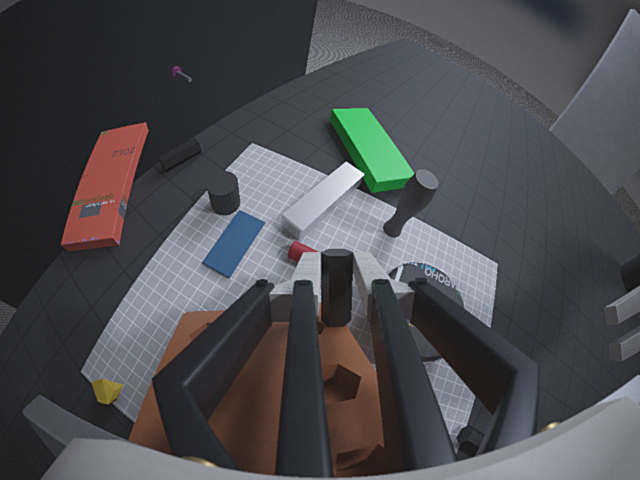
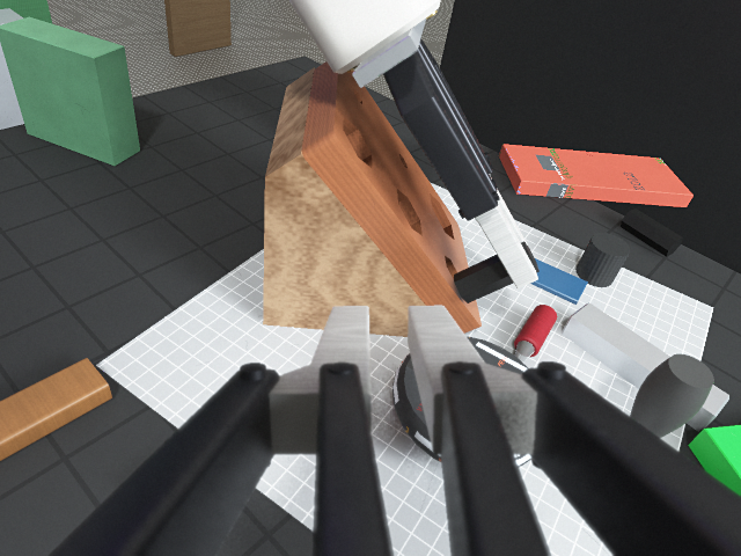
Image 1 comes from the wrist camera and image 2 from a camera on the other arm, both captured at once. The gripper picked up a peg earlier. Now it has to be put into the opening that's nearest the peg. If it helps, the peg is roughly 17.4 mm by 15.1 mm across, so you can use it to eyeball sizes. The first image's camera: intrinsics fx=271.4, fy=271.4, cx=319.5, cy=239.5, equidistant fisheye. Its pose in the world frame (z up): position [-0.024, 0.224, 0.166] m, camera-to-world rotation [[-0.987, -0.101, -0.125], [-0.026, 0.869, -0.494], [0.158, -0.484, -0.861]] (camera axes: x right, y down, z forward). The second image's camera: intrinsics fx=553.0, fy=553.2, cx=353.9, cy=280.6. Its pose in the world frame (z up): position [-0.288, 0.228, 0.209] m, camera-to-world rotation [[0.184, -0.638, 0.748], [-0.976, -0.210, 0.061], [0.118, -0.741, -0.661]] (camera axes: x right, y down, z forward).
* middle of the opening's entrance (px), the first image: (309, 327)
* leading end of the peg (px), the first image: (336, 320)
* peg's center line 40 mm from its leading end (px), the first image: (336, 253)
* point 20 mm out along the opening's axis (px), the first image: (308, 295)
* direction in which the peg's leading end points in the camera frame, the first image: [0.01, 0.98, 0.22]
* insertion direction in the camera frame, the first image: [0.01, 0.98, 0.22]
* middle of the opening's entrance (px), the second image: (452, 270)
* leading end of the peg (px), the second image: (460, 288)
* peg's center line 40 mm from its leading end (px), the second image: (530, 256)
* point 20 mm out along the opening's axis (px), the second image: (485, 255)
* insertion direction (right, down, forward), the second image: [-0.83, 0.42, 0.38]
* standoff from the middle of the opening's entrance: 0.22 cm
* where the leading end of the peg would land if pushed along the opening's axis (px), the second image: (457, 290)
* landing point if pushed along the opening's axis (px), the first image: (336, 323)

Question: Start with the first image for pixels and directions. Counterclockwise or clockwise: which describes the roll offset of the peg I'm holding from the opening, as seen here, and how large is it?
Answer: Clockwise, 14°.

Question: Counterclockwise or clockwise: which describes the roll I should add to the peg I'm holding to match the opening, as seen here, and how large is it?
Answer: Counterclockwise, 14°.

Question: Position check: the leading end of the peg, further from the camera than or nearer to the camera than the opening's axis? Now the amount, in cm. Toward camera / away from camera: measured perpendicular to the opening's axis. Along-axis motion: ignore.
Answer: further, 0.42 cm

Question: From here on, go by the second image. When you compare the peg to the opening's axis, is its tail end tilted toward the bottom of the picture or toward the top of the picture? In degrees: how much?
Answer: 0°

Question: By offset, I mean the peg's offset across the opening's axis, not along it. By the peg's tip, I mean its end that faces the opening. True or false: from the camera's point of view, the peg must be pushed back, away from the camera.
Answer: True

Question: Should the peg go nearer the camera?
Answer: No
